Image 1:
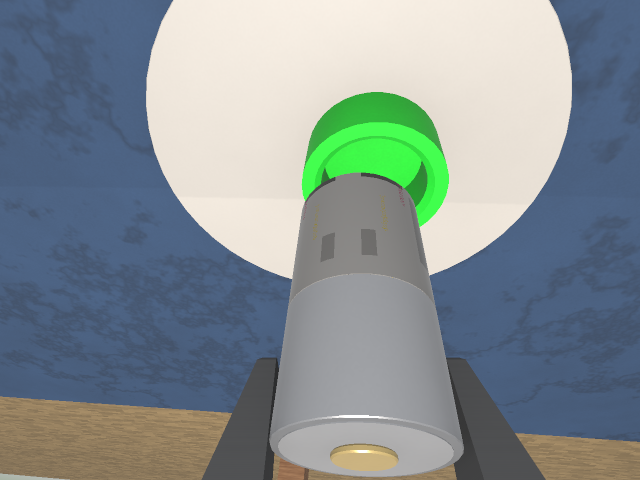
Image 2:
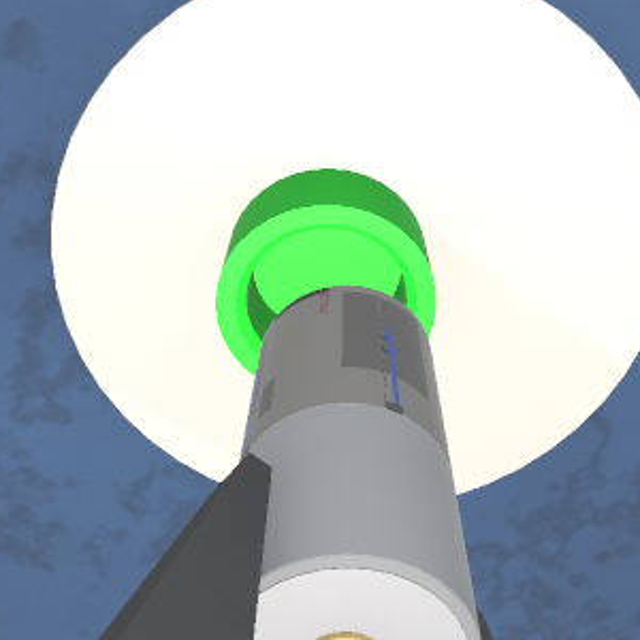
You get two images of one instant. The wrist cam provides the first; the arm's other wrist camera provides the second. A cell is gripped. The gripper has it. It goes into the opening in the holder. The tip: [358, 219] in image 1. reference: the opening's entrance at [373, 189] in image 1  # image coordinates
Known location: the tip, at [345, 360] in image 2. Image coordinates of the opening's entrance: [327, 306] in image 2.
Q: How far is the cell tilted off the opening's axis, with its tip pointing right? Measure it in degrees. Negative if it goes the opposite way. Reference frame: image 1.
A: -1
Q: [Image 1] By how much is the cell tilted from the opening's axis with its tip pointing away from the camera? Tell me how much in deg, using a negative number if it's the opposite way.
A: 0
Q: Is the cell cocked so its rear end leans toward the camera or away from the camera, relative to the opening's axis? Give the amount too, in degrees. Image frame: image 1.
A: 0 deg
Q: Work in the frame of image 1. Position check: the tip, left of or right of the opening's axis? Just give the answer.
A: Left
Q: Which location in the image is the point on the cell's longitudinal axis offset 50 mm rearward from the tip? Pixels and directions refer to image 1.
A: [362, 390]
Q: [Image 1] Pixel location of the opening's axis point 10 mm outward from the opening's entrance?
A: [374, 210]
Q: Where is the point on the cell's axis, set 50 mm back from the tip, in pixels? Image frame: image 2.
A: [344, 585]
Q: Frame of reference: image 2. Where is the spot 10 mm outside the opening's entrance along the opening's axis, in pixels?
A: [326, 333]
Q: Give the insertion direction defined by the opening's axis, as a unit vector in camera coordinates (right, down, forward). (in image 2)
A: [-0.06, -0.32, 0.95]
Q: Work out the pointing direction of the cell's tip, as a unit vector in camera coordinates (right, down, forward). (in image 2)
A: [-0.04, -0.31, 0.95]
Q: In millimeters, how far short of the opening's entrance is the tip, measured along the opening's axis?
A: 14.6 mm
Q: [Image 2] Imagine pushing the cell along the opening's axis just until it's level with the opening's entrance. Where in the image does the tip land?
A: [345, 318]
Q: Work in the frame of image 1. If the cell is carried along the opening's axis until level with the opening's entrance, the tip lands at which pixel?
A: [358, 189]
